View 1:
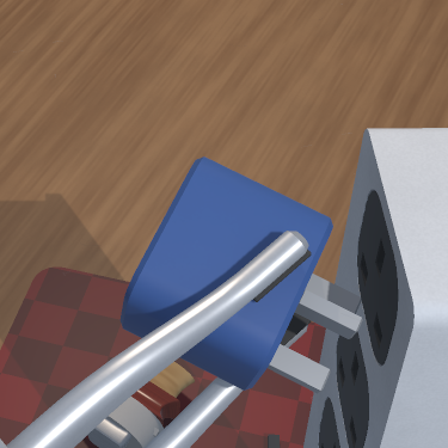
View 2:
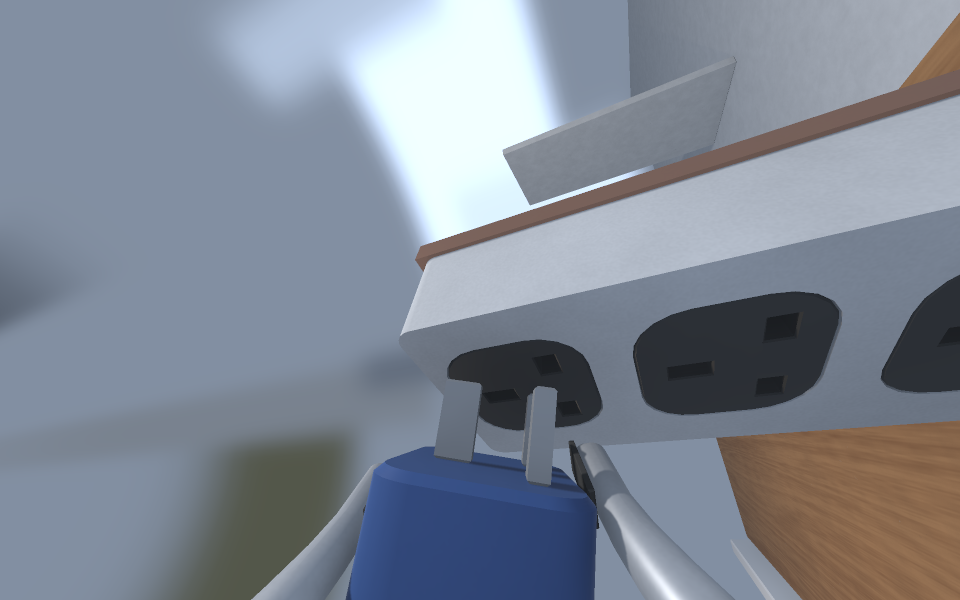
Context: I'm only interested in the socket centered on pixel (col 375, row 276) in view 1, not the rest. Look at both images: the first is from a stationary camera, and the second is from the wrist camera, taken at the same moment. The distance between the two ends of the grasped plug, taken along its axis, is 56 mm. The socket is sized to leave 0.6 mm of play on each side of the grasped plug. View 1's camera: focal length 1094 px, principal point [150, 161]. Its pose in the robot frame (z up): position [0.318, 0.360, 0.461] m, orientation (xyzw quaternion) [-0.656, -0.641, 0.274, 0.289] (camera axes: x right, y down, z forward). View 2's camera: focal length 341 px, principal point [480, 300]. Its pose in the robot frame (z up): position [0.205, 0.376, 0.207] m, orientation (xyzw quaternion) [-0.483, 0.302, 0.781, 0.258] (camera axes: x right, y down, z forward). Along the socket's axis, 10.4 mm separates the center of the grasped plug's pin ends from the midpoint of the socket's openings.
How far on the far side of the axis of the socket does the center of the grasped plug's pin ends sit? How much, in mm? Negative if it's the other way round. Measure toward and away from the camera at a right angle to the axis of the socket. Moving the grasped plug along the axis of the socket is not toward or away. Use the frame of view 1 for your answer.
-12.7

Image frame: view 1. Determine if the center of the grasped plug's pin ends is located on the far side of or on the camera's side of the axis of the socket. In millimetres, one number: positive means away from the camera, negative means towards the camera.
-12.7

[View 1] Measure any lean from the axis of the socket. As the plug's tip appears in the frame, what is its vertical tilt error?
Tip tilted down

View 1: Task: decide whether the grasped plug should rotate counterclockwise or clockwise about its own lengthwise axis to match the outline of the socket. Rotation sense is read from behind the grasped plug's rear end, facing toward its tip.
counterclockwise

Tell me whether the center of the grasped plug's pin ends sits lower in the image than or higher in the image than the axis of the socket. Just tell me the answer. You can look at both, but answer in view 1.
lower

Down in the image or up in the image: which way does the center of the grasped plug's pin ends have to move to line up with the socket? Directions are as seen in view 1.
up

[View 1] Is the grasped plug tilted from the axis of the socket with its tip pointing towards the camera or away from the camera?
towards

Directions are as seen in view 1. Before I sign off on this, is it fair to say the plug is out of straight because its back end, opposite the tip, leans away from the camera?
Yes
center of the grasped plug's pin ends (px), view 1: [349, 336]
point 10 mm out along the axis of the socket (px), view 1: [339, 277]
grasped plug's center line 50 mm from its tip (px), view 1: [176, 250]
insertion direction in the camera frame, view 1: [1.00, -0.01, 0.03]
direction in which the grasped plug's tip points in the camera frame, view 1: [0.89, 0.44, -0.12]
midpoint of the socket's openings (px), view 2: [526, 393]
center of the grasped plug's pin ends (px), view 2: [497, 386]
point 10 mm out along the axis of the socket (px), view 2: [525, 426]
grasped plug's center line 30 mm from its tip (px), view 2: [478, 539]
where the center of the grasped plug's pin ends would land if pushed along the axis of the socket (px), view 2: [500, 350]
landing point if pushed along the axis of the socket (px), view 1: [389, 336]

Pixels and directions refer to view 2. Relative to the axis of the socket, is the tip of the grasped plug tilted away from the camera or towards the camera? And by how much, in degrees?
towards, 28°

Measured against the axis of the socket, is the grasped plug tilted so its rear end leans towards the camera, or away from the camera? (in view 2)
away
